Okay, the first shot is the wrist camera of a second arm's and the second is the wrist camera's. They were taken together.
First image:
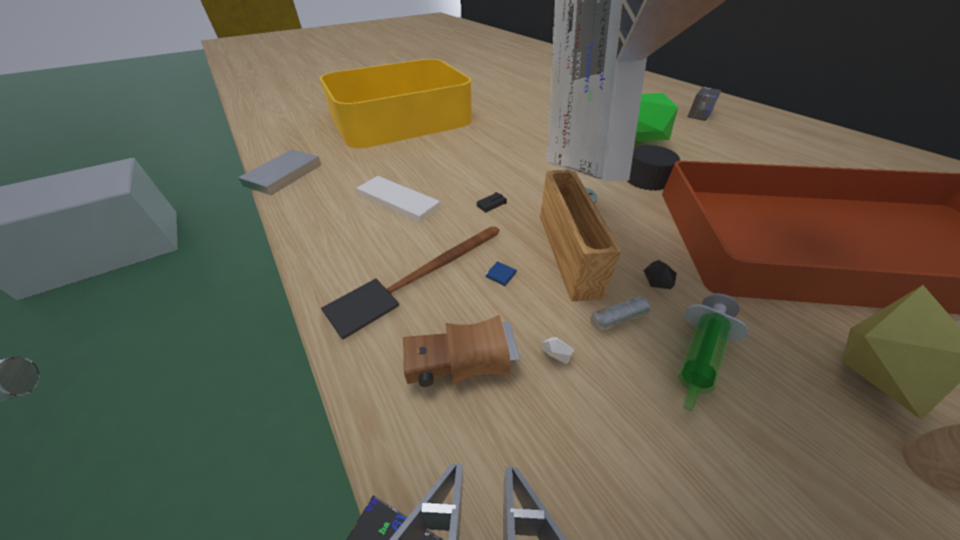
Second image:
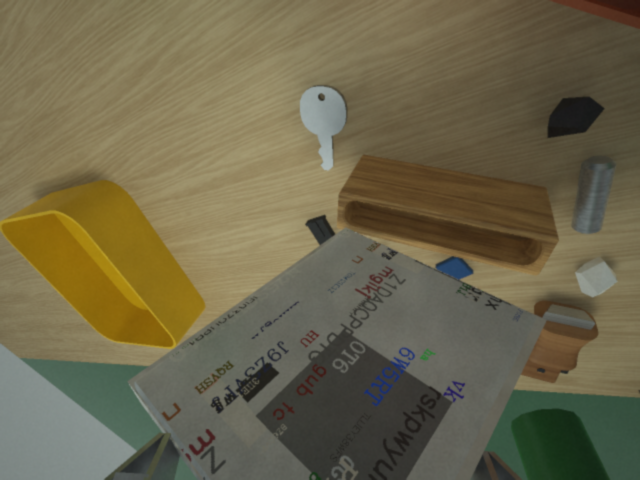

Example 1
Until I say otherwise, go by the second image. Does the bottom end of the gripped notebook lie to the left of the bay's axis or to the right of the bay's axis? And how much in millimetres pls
0 mm
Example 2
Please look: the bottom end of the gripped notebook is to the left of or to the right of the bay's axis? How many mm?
0 mm
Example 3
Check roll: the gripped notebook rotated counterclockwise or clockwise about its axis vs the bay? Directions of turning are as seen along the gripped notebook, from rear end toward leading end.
counterclockwise
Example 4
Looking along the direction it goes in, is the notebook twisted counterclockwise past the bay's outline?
Yes.
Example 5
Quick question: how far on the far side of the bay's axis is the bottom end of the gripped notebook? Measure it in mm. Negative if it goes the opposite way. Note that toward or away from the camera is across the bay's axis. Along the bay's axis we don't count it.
4
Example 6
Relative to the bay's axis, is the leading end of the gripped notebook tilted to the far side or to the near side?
far side
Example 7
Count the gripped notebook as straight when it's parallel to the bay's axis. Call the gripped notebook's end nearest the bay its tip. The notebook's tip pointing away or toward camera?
away
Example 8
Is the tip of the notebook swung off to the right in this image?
Yes.
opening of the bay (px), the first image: (578, 204)
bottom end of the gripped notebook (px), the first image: (580, 169)
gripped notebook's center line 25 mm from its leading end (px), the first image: (583, 125)
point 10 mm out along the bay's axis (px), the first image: (581, 191)
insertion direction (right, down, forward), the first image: [0.01, 0.71, 0.71]
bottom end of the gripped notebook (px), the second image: (426, 277)
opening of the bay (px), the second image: (435, 233)
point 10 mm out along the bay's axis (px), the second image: (432, 246)
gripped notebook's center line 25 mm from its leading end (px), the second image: (393, 311)
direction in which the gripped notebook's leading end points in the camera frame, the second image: [0.66, -0.46, 0.59]
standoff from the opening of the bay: 26 mm
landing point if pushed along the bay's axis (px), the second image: (433, 240)
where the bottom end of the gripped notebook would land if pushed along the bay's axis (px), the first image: (572, 205)
